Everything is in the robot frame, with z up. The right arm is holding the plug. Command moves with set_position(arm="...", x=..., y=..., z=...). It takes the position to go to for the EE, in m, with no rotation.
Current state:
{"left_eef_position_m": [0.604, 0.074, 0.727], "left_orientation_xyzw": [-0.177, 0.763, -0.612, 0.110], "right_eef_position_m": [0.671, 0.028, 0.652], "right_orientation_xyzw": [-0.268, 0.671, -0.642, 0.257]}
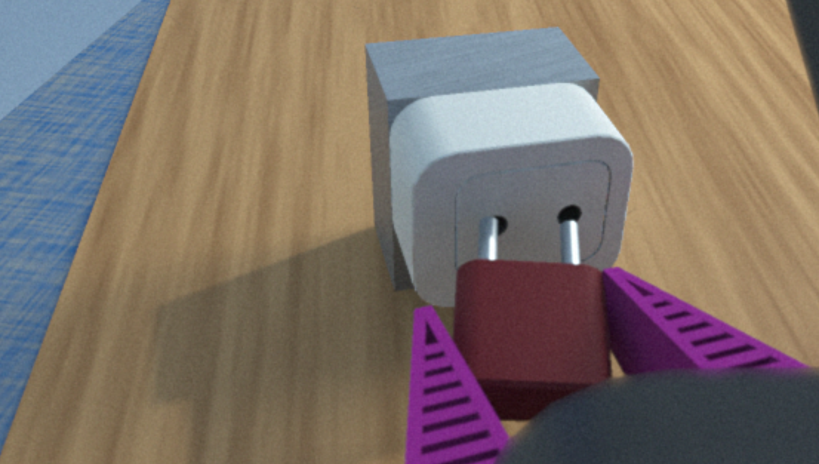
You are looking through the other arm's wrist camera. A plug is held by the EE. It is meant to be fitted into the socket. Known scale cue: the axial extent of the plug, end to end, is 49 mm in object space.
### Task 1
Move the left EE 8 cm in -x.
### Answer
set_position(arm="left", x=0.524, y=0.074, z=0.727)
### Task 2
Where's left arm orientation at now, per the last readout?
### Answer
[-0.177, 0.763, -0.612, 0.110]
